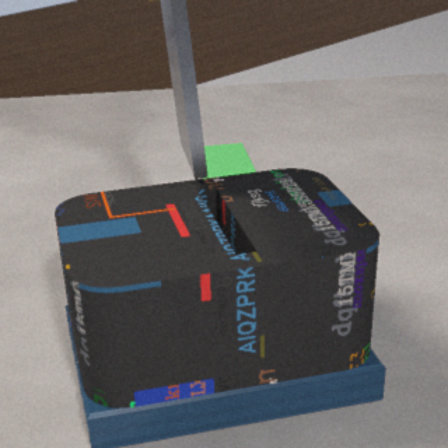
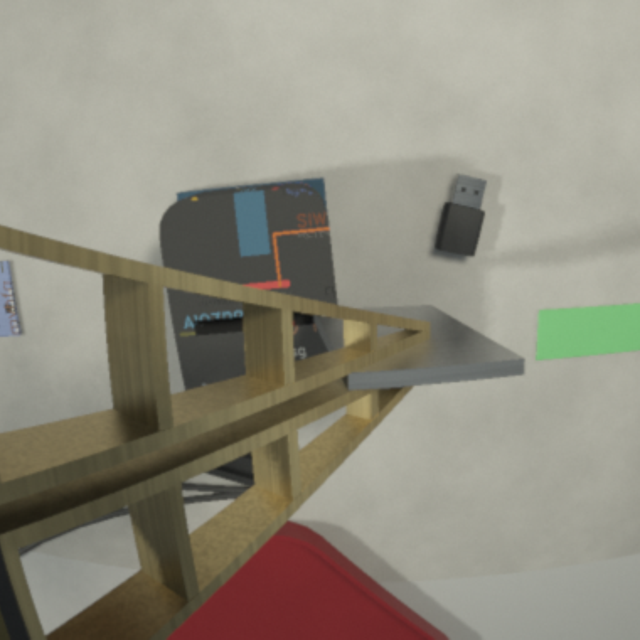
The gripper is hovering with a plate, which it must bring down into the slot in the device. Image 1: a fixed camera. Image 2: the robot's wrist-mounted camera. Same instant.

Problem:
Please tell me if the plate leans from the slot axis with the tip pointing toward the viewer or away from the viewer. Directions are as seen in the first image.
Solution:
toward
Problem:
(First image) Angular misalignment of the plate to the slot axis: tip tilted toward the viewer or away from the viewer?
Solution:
toward
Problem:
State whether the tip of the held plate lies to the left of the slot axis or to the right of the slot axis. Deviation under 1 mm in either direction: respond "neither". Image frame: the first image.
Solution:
left
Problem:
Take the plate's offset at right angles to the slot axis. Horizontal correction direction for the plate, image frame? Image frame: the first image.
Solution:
right
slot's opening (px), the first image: (225, 218)
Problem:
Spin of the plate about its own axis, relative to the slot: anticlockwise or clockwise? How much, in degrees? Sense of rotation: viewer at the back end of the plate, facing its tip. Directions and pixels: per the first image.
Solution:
5.8 degrees clockwise
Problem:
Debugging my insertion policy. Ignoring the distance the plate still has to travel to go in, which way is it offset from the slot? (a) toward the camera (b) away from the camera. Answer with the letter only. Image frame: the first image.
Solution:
b
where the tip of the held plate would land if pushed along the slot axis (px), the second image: (372, 311)
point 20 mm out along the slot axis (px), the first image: (223, 142)
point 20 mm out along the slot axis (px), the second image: (248, 341)
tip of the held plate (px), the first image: (193, 158)
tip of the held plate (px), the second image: (373, 313)
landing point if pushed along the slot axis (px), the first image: (193, 165)
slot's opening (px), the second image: (253, 322)
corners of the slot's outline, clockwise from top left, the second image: (192, 320), (314, 308), (316, 324), (195, 335)
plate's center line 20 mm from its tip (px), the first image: (184, 89)
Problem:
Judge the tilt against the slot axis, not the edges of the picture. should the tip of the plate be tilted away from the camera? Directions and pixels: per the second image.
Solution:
no
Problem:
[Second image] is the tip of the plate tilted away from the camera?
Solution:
yes
